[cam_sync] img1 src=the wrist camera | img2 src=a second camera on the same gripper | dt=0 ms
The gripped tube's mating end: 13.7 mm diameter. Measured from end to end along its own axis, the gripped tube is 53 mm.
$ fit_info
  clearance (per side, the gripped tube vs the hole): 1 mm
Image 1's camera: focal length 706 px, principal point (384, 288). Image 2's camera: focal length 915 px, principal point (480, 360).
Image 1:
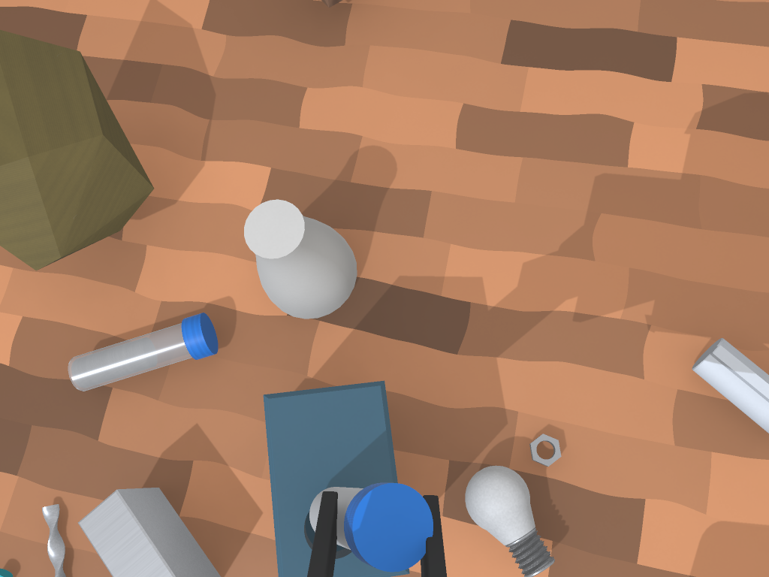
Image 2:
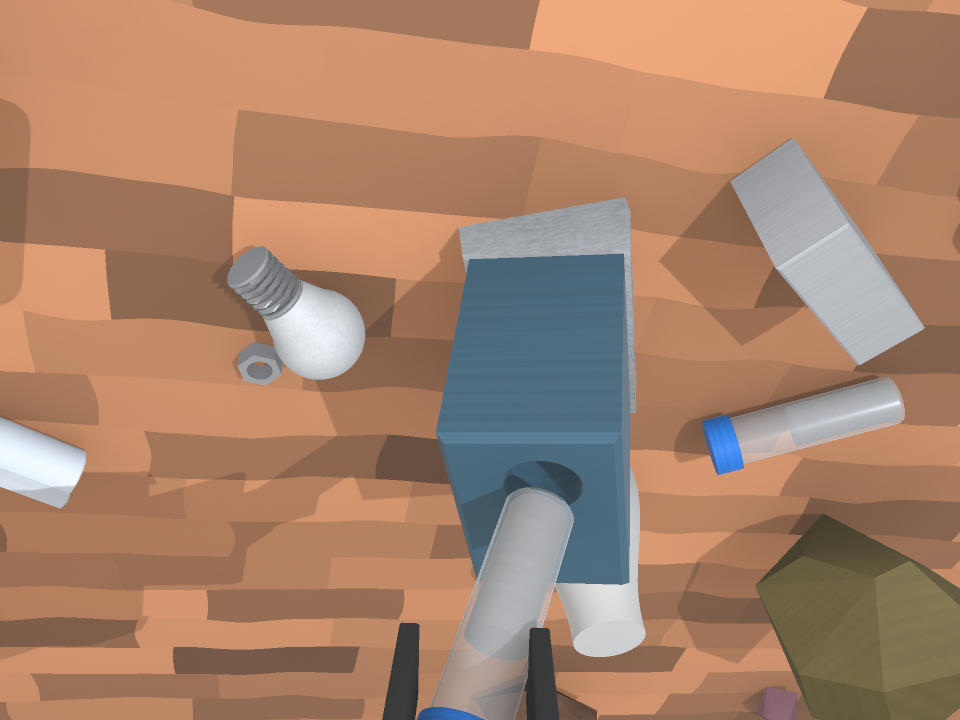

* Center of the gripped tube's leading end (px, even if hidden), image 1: (334, 513)
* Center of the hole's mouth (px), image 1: (333, 527)
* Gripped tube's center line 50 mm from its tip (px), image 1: (388, 525)
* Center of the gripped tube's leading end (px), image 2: (540, 507)
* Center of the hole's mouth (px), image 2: (542, 485)
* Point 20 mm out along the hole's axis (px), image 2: (534, 577)
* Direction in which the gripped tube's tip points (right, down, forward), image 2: [0.30, -0.68, 0.67]
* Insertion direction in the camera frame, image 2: [0.12, -0.72, 0.68]
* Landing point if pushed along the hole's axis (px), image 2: (541, 496)
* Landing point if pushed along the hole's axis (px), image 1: (334, 513)
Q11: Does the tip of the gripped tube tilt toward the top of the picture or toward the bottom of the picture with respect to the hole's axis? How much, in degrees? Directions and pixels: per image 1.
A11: Up, 1°
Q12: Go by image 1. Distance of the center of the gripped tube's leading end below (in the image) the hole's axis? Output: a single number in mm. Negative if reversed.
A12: -3.6
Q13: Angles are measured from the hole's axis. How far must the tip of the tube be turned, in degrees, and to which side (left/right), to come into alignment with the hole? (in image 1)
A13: 11 degrees, right
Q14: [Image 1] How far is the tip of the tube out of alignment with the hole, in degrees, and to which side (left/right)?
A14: 11 degrees, left
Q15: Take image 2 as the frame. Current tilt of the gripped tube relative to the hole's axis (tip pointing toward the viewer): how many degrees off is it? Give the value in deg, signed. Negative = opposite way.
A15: -1
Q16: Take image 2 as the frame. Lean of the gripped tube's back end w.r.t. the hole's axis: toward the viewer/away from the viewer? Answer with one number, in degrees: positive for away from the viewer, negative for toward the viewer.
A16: -1
